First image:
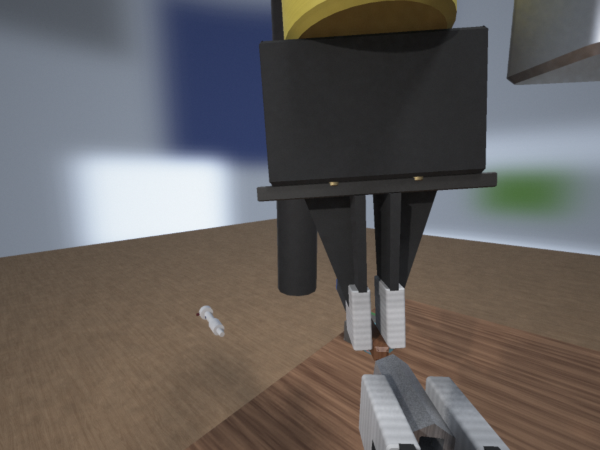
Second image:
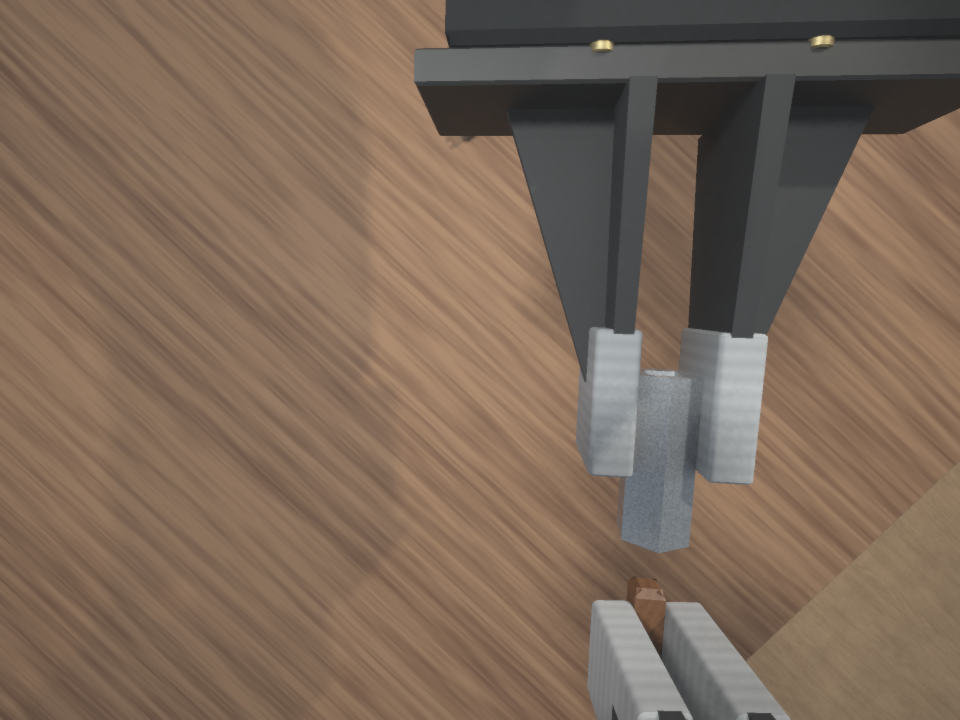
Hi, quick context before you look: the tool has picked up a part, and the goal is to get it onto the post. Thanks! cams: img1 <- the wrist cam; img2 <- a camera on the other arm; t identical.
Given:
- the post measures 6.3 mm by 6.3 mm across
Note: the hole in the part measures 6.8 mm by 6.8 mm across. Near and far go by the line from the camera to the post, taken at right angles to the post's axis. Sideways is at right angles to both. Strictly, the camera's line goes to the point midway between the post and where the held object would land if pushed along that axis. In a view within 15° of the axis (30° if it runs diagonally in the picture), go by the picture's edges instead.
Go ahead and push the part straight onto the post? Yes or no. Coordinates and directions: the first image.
No. Twist the part 5 degrees counterclockwise, as seen from its tail end. Then slide it straight on.
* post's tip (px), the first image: (382, 355)
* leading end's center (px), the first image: (390, 371)
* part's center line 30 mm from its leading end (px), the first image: (423, 436)
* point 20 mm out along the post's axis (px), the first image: (398, 387)
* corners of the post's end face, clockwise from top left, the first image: (376, 349), (388, 350), (387, 361), (375, 361)
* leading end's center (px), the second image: (650, 535)
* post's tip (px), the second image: (646, 583)
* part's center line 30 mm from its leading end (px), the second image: (661, 392)
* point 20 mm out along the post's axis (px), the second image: (654, 492)
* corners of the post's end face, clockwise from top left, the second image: (631, 575), (655, 577), (663, 592), (637, 590)
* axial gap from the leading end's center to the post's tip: 10.6 mm
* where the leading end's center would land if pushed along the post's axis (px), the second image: (646, 582)
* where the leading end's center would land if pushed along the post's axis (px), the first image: (382, 356)
